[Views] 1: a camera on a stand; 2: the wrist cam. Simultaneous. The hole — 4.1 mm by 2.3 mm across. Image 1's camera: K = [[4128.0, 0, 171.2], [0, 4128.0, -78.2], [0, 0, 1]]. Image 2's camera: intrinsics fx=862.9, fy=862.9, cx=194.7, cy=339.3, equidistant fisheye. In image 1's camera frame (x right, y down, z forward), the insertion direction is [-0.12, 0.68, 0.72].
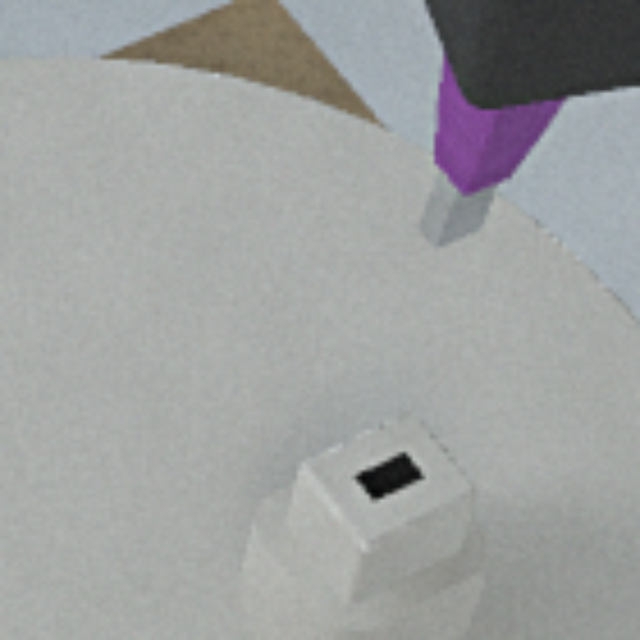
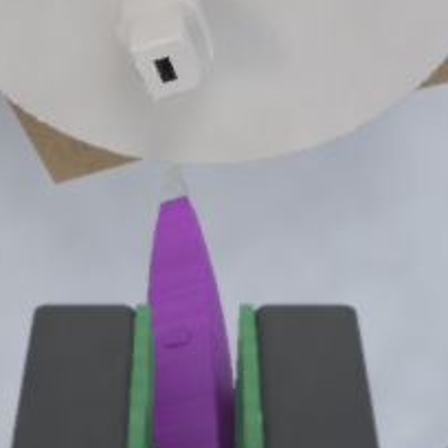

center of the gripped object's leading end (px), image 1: (448, 230)
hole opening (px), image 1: (389, 476)
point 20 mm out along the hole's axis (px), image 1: (444, 281)
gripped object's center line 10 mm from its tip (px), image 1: (492, 114)
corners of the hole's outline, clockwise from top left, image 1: (353, 476), (404, 451), (425, 477), (374, 502)
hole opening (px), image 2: (165, 70)
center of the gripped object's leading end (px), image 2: (175, 175)
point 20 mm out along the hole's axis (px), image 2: (165, 158)
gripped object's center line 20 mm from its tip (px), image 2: (186, 313)
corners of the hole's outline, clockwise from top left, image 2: (153, 60), (168, 56), (178, 79), (162, 83)
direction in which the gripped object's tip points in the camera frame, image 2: [-0.07, -0.83, 0.55]
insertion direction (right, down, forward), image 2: [-0.02, -0.77, 0.64]
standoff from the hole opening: 23 mm
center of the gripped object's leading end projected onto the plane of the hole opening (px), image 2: (174, 70)
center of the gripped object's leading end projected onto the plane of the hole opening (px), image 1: (385, 460)

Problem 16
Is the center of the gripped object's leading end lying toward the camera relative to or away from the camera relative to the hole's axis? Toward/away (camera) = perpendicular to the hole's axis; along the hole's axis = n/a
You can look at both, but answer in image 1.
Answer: away

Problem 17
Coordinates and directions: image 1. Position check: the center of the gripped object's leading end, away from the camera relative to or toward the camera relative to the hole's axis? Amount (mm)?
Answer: 1 mm away

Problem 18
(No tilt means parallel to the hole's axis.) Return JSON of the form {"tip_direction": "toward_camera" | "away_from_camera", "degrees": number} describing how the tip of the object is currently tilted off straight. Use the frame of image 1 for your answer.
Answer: {"tip_direction": "toward_camera", "degrees": 5}

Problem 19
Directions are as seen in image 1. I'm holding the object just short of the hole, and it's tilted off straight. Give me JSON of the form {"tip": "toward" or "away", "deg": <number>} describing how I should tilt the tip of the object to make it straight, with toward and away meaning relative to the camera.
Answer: {"tip": "away", "deg": 5}

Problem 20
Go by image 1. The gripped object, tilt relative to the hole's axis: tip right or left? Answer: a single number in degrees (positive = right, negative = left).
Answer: -4

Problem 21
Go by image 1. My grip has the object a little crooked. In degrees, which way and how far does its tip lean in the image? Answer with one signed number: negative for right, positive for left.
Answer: 4°

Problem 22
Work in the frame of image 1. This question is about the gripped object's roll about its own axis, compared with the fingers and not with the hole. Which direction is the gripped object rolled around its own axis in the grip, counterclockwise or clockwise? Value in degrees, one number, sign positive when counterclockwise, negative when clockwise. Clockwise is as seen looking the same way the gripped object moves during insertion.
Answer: 19

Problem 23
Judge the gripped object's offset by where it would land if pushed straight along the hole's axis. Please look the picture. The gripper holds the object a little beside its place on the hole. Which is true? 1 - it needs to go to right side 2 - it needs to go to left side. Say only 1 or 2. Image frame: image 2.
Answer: 2

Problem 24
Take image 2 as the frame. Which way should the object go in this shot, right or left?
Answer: It should go left.
